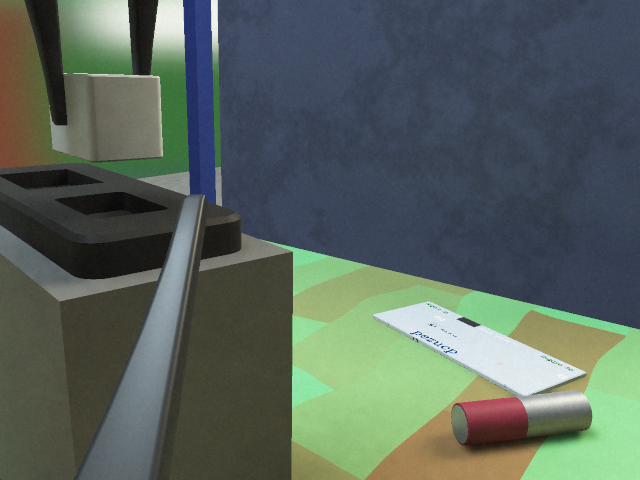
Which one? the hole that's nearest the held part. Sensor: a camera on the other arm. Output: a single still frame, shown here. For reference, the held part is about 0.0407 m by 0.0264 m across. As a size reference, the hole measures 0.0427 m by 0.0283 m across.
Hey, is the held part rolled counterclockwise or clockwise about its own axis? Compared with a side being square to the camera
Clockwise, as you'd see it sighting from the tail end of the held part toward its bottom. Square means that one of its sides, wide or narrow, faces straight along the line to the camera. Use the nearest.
counterclockwise

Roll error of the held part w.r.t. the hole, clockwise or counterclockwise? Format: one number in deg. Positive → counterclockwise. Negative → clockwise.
0
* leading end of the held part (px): [106, 154]
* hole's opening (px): [110, 203]
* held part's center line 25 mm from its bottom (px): [102, 84]
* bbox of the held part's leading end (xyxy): [53, 147, 162, 162]
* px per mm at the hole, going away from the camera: 0.5

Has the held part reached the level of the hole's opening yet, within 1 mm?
no
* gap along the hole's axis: 18.8 mm
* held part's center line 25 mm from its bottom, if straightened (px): [101, 84]
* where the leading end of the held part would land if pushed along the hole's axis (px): [110, 204]
